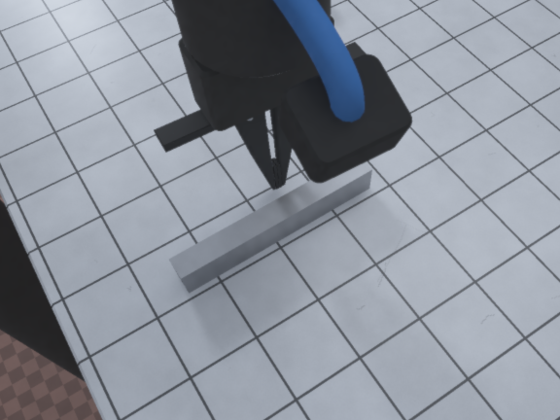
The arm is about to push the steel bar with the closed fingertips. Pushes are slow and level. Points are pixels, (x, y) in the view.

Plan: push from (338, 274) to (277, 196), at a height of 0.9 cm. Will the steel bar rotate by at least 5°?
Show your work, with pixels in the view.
In the view, it goes mostly up.
The center of mass is at (276, 221).
The push's line passes right of the center of mass.
Pushing up, right of the center of mass, turns it counterclockwise.
Answer: Yes.
